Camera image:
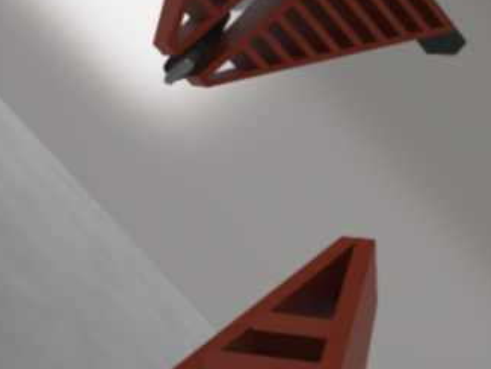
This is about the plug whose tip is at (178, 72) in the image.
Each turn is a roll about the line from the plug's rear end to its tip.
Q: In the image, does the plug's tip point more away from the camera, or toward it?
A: toward
